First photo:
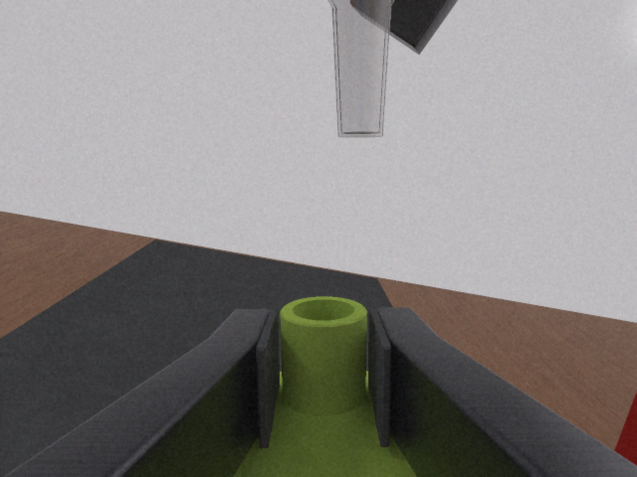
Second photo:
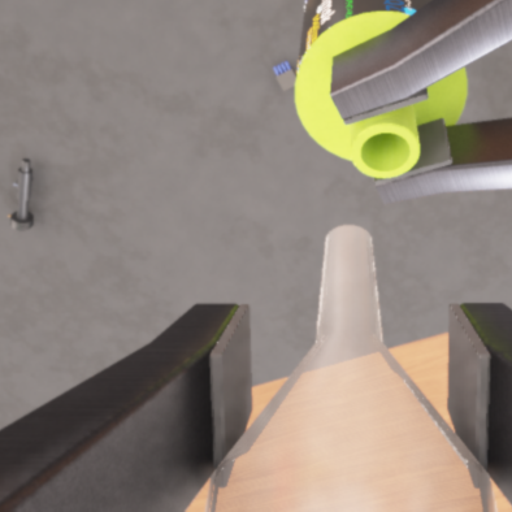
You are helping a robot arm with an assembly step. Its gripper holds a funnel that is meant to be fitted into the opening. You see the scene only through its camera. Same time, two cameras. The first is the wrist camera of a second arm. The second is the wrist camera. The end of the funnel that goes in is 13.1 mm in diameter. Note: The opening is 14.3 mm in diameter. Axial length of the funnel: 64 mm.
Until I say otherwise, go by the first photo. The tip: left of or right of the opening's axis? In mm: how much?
8 mm right
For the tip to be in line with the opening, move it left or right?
Left
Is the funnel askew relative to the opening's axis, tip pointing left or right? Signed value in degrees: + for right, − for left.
0
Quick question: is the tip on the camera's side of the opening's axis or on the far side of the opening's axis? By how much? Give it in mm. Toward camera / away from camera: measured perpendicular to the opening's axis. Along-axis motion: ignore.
8 mm to the far side
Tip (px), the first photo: (360, 136)
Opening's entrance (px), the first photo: (323, 309)
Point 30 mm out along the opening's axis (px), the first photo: (322, 177)
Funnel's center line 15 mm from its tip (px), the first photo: (360, 68)
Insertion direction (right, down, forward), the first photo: [0.01, 0.98, 0.17]
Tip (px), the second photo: (348, 241)
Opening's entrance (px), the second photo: (385, 152)
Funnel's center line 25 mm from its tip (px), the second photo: (349, 334)
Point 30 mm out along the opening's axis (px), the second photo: (391, 228)
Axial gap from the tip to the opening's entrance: 39 mm
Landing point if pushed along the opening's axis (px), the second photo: (348, 138)
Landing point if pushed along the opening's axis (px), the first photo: (359, 298)
